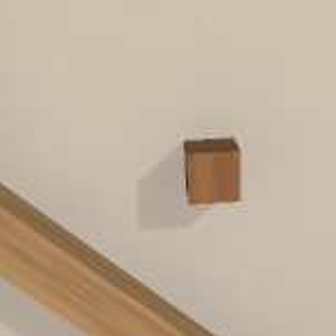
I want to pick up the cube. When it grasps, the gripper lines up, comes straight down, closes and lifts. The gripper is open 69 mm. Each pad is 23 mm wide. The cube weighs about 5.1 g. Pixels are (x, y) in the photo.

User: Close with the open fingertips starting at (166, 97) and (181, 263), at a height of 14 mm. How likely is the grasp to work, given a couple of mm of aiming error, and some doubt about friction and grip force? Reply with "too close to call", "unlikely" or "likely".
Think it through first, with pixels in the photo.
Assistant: Way in: clear.
The fingers overlap it by 6 mm from their tips.
Width at the pads: 19 mm
Once gripped, the pads press on it head-on.
Weight: about 5.1 g
Center of mass: (211, 170), 8 mm horizontally from the middle of where it's gripped
The pads can hold that.
Answer: likely
